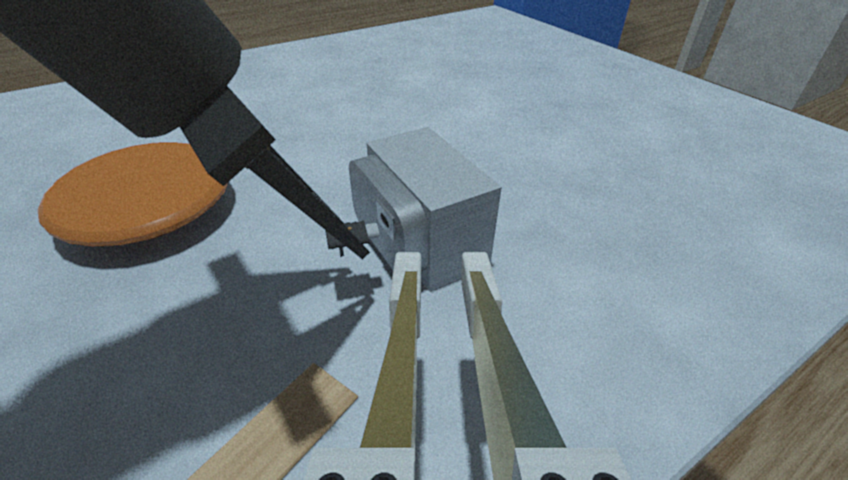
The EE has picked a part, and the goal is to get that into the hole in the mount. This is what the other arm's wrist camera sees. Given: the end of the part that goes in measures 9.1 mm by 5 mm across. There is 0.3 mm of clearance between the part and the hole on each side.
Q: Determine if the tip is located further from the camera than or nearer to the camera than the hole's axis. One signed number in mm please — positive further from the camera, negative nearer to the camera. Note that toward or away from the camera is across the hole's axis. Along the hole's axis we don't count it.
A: 1.1
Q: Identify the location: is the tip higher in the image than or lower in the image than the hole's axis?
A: Lower
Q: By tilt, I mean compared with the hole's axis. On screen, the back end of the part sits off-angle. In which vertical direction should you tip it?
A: Down
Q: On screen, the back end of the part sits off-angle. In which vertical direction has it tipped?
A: Up
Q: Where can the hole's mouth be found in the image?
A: (384,220)
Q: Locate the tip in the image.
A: (377,230)
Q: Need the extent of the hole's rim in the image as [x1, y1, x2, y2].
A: [380, 212, 388, 227]
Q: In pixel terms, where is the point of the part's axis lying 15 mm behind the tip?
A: (348,234)
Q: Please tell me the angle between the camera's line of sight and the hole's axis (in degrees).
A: 72 degrees
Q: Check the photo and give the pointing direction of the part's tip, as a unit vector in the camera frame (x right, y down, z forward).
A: [0.97, -0.15, 0.21]
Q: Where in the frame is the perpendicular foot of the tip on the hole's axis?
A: (375,223)
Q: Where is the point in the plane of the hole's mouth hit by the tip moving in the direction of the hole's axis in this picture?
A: (386,227)
